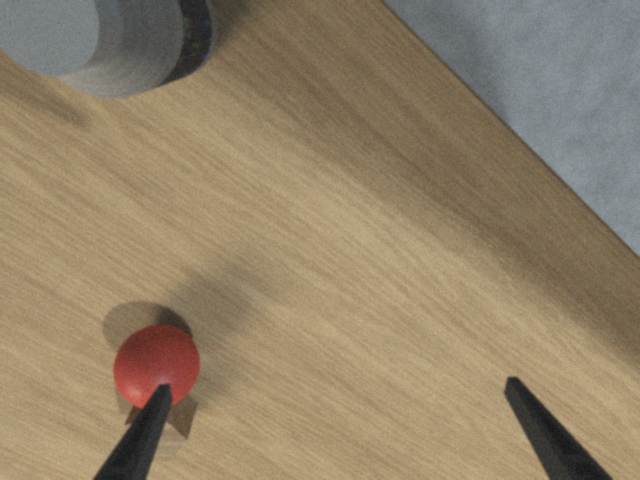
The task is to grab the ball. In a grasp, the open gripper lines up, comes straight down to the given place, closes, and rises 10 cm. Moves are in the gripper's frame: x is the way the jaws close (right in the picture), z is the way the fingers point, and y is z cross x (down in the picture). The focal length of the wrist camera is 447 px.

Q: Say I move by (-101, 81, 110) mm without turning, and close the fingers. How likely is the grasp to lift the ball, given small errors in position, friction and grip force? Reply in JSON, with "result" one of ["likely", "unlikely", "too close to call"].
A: {"result": "likely"}

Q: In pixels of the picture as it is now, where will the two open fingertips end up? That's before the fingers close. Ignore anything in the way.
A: (64, 364) and (234, 361)

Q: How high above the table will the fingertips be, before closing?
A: 30 mm

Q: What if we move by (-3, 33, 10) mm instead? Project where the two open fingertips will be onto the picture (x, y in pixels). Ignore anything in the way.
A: (182, 446) and (467, 439)

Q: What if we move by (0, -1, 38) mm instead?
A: (198, 315) and (464, 311)

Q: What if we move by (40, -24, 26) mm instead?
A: (307, 272) and (603, 269)

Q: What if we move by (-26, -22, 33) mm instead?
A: (112, 271) and (402, 268)

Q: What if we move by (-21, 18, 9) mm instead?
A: (120, 415) and (421, 408)

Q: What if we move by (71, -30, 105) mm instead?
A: (371, 182) and (572, 181)

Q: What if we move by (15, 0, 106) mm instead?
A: (256, 240) and (448, 238)

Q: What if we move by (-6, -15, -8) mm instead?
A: (133, 368) and (506, 361)
